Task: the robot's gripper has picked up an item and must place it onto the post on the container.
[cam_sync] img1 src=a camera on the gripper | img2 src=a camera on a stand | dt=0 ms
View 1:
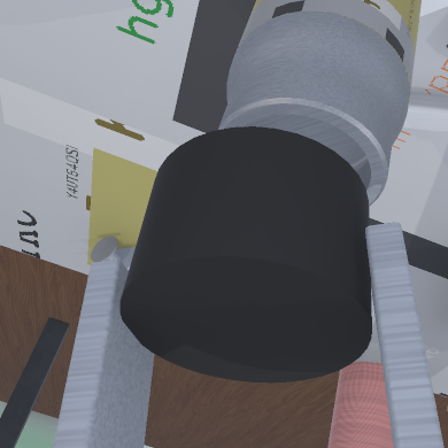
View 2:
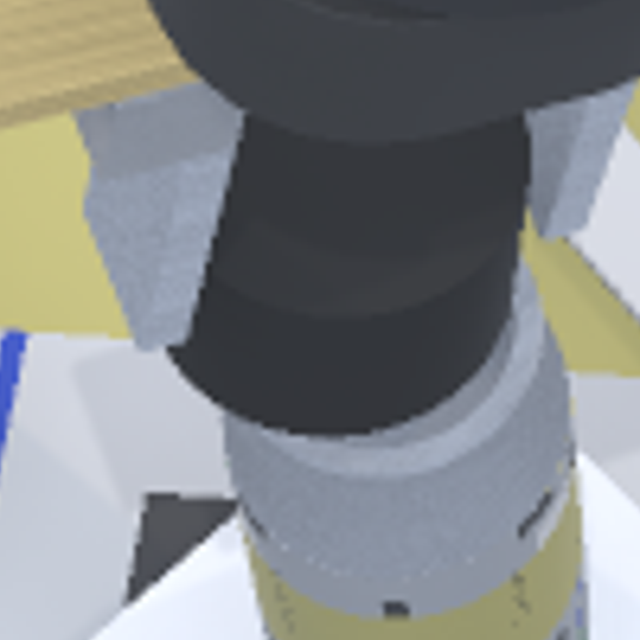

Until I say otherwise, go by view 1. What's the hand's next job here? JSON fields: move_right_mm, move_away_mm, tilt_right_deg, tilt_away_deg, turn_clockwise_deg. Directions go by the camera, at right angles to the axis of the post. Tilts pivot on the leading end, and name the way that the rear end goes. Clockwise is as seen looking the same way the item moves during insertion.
{"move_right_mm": 5.8, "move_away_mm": 0.9, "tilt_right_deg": -7, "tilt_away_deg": 4, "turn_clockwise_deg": 0}
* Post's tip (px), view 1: [298, 169]
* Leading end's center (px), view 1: [260, 208]
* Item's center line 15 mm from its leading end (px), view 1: [253, 265]
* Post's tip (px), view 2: [385, 330]
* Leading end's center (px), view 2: [331, 278]
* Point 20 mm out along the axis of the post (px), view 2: [374, 261]
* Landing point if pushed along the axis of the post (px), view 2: [339, 326]
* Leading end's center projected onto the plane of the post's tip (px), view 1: [274, 160]

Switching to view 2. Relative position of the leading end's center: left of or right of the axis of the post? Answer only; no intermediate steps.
Left

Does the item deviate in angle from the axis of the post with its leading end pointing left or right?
Left
